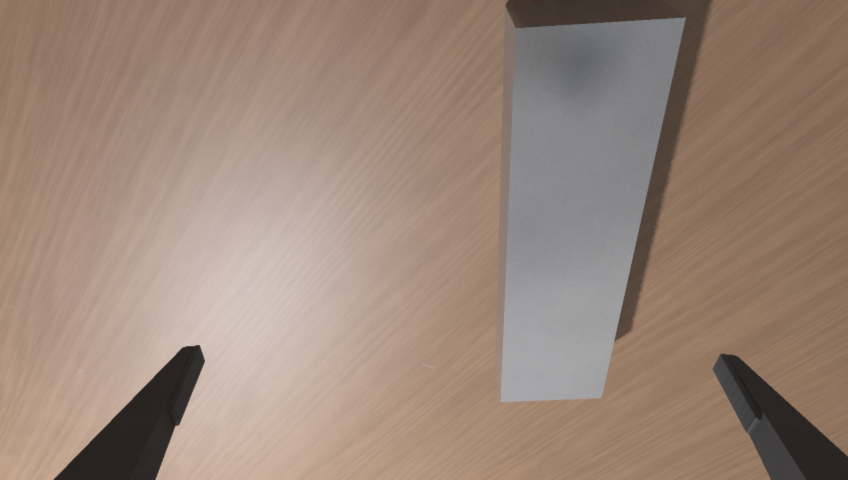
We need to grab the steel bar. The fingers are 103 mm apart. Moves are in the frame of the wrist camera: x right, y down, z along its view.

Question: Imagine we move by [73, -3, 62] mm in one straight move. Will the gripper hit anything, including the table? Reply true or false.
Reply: false

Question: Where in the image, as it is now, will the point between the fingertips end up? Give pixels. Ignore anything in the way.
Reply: [681, 304]

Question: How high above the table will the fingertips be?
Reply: 33 mm

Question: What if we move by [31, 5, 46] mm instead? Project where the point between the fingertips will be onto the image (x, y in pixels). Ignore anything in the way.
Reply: [561, 338]

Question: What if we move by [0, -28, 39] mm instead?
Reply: [451, 224]
